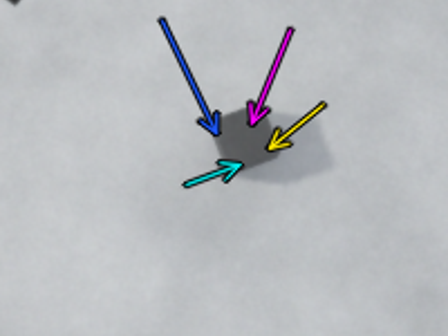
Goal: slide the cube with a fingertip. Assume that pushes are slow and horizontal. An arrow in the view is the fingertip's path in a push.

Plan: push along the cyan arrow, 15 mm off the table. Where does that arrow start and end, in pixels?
From (186, 184) to (239, 164)

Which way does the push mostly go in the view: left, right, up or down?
right

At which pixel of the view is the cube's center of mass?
(244, 139)

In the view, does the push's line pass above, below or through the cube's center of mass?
Below it

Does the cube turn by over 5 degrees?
Yes
